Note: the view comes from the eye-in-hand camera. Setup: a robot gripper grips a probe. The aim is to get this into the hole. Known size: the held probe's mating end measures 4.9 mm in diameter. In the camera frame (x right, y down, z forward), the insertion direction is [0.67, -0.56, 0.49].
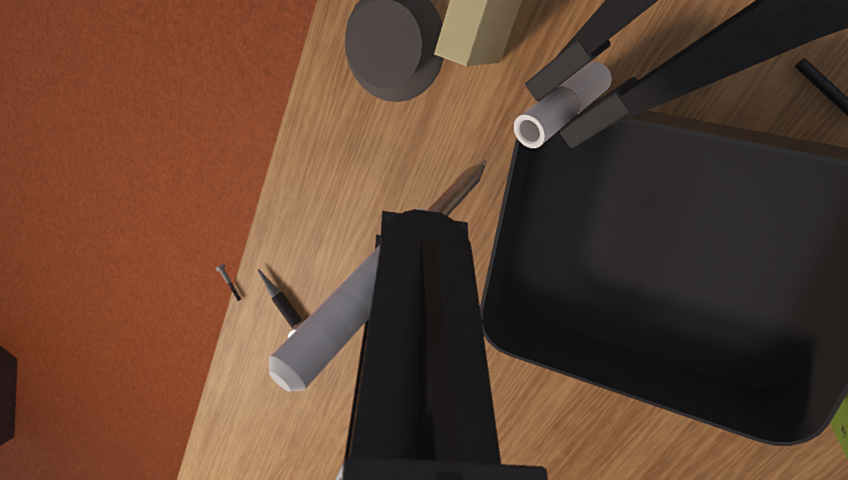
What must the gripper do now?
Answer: Swing the probe's tail end 6 degrees toward the top of the picture and 5 degrees away from the viewer, pivoting on its tip. Move the probe 1 mm toward the bottom of the picture and 2 mm away from the viewer. Then push it straight in.
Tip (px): (485, 161)
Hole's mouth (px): (528, 131)
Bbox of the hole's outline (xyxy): [518, 120, 539, 142]
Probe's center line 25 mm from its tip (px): (434, 215)
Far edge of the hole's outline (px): (521, 137)
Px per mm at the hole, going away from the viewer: 2.5
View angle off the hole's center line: 45 degrees
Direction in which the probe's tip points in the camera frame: [0.56, -0.62, 0.55]

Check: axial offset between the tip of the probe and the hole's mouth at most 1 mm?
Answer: No
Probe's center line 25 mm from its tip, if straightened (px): (423, 210)
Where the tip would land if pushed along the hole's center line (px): (530, 125)
